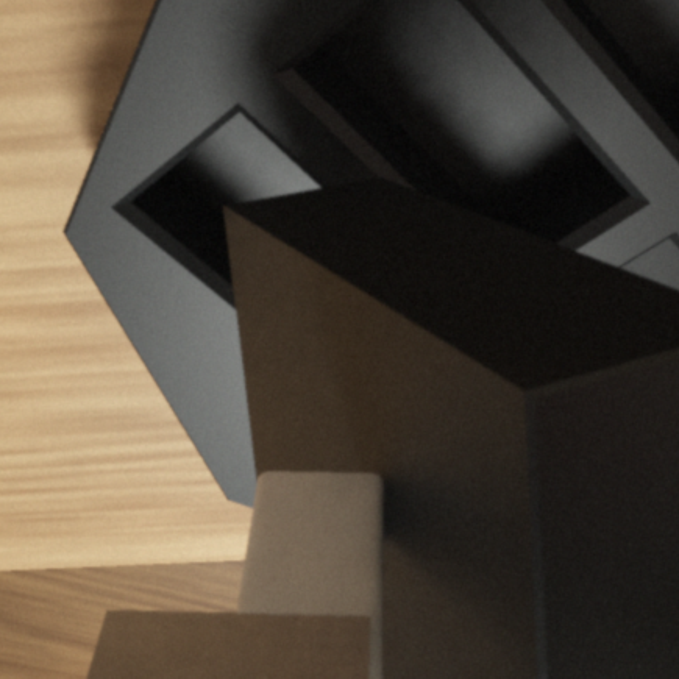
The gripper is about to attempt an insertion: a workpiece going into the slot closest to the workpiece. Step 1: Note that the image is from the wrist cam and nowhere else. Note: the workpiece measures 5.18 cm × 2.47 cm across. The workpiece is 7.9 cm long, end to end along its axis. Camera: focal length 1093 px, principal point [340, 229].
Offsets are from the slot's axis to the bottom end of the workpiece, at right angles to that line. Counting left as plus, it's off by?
-4.9 mm
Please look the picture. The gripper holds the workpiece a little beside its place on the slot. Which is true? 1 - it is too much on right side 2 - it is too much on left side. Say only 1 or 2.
1
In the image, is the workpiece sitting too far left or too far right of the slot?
Right
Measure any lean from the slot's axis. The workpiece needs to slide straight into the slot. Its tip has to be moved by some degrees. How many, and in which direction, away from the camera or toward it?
25 degrees, toward the camera.
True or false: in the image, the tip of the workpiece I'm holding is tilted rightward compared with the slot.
False
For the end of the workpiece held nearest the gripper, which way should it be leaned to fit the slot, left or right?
left
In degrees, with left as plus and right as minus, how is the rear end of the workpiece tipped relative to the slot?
-23°
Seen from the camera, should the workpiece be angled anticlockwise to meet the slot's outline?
Yes
